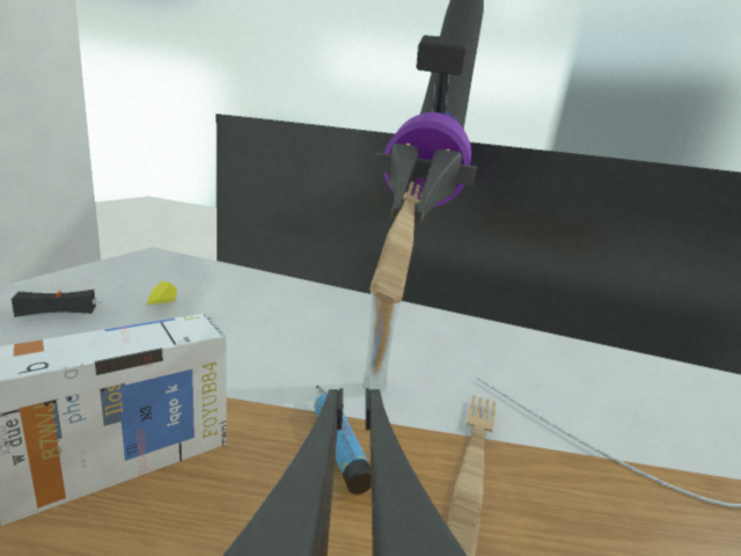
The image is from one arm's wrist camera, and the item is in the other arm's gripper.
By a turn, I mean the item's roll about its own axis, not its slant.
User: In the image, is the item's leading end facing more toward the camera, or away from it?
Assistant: Toward

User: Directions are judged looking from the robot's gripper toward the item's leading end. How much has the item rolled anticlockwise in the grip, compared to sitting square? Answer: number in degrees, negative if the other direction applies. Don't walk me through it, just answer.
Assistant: 20
